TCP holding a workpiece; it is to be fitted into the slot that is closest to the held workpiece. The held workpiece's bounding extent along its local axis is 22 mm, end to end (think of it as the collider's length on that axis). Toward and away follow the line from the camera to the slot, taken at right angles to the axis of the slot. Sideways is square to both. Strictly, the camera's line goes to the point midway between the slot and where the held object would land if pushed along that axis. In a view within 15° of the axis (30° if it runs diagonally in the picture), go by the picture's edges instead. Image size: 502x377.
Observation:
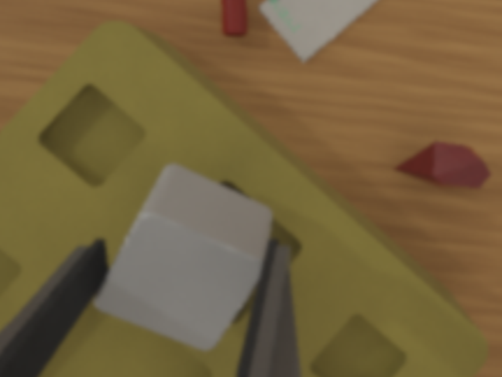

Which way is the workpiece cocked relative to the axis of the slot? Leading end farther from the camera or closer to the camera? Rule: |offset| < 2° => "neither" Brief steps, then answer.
Leading end at [198, 228]
20 mm back along its center line: [181, 281]
If it were straight, that would be at [183, 252]
The difference has a component of 29.8 px farther from the camera
At about 4.46 px/mm, that's 29.8 / 4.46 = 6.7 mm
Its tail end leans asin(6.7 / 20) = 20° that way, so its leading end points closer to the camera
=> Closer

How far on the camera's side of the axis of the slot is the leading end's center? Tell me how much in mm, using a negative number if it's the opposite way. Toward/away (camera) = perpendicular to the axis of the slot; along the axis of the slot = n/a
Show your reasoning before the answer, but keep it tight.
Leading end at [198, 228], slot at [229, 252]
Gap along the axis ≈ 9.9 mm
Pushed straight in, it lands at [204, 219]
Its miss has a component of 20.4 px closer to the camera
Scale that way ≈ 3.59 px/mm
Offset = 20.4 / 3.59 = 5.7 mm
=> +5.7

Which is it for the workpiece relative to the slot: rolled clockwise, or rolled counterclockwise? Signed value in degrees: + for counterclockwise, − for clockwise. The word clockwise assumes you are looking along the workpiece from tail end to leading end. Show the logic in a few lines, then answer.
Across its leading end, its midline runs from [146, 205] to [247, 250]
Matched to the slot, that would run from [152, 196] to [240, 258]
So it's rolled about 12° counterclockwise
=> +12

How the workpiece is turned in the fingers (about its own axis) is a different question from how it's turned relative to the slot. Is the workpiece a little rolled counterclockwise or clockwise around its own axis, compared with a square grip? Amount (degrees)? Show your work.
Across its leading end, its midline runs from [146, 205] to [247, 250]
Square in the fingers, that would run from [142, 230] to [253, 226]
So it's rolled about 31° clockwise
=> Clockwise, 31°

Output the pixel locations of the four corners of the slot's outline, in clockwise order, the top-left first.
[224, 176], [306, 246], [233, 328], [150, 258]

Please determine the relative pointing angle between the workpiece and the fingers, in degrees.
7°

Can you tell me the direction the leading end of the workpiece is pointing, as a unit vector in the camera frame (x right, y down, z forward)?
[-0.05, -0.38, 0.92]

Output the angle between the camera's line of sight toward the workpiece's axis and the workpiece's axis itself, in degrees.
37°

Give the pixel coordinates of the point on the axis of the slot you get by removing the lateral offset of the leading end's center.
[225, 264]

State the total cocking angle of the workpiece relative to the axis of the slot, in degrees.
21°
